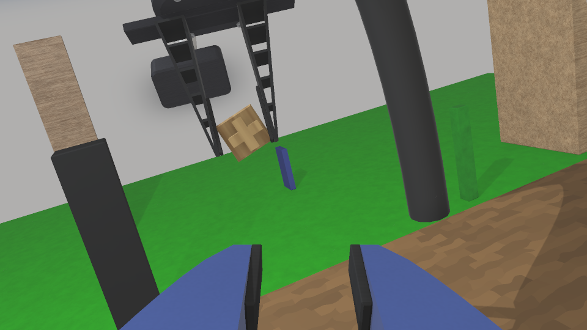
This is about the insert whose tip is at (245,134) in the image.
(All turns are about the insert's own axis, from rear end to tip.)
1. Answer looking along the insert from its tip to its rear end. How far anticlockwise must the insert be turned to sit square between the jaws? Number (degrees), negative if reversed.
-19
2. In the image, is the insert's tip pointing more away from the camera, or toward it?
Toward
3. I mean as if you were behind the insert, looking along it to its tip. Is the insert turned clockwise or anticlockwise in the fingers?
Clockwise
